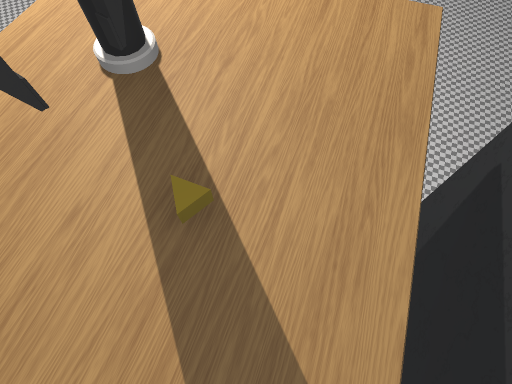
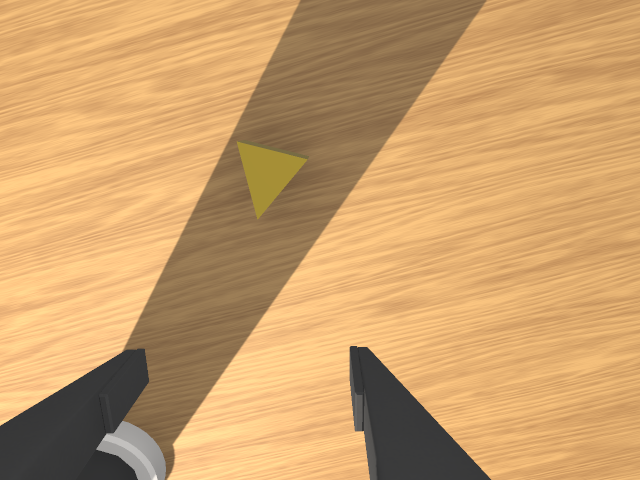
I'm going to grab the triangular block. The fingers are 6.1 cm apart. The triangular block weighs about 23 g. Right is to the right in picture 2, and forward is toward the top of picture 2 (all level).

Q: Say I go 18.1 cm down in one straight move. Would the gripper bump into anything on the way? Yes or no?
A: Yes
